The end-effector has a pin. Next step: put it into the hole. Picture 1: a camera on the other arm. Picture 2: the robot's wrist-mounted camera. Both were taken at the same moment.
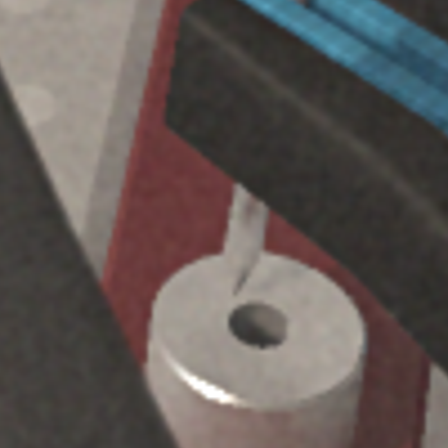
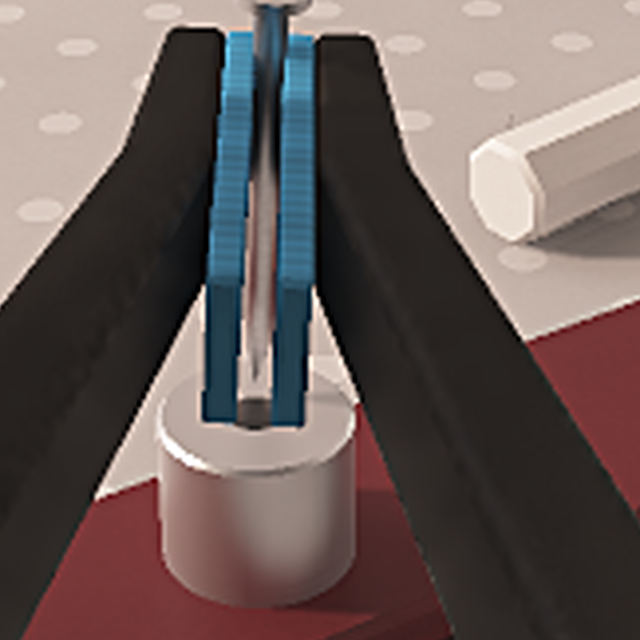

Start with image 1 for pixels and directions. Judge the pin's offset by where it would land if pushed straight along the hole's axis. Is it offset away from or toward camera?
Away
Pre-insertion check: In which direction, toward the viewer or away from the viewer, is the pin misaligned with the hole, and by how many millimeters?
Away from the viewer, 1.3 mm
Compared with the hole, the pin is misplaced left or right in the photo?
Left
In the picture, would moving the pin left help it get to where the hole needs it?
No
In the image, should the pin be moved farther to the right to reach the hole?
Yes
